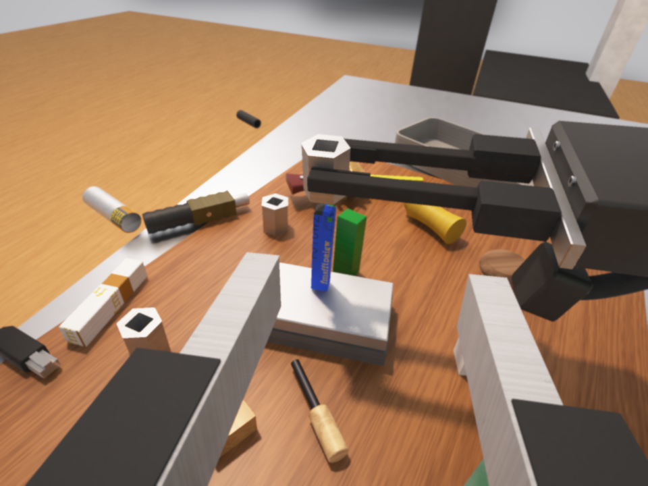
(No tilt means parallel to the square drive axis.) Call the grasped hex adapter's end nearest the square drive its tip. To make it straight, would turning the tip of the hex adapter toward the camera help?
Yes
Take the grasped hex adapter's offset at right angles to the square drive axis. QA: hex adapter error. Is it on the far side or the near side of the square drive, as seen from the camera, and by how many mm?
Near side, 4.6 mm
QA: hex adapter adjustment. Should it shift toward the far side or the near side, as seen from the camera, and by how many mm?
Far side, 4.6 mm
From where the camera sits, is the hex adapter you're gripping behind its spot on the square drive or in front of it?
In front
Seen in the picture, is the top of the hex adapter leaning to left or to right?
left
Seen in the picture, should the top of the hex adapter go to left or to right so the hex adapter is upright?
right
